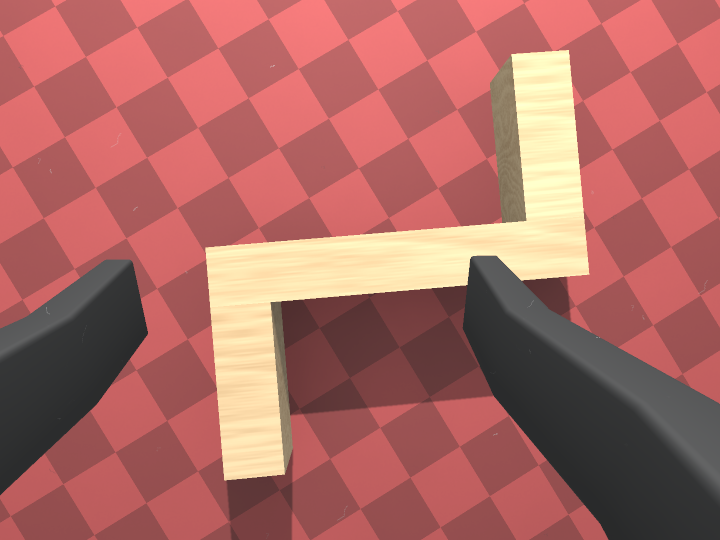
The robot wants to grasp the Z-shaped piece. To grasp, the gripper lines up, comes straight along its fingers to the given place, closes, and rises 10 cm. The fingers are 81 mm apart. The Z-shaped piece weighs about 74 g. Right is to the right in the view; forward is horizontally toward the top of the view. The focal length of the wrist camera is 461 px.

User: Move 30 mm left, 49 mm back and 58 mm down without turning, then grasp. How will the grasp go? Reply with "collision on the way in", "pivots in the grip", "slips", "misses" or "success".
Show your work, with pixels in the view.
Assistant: Open fingertips: [127, 423] and [347, 418]
Their height above the table: 9 mm
Way in: clear.
The fingers overlap it by 20 mm from their tips.
Width at the pads: 20 mm
Once gripped, the pads press on it head-on.
Weight: about 74 g
Center of mass: [395, 262]
The pads can hold that.
Answer: success

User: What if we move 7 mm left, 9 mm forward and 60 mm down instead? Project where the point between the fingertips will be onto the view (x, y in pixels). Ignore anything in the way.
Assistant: [299, 265]

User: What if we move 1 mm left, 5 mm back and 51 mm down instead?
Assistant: [315, 303]

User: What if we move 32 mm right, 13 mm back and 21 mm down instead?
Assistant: [420, 337]

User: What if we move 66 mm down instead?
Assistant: [319, 289]

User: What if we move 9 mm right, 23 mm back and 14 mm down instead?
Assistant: [343, 375]

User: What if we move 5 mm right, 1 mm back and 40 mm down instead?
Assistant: [329, 293]
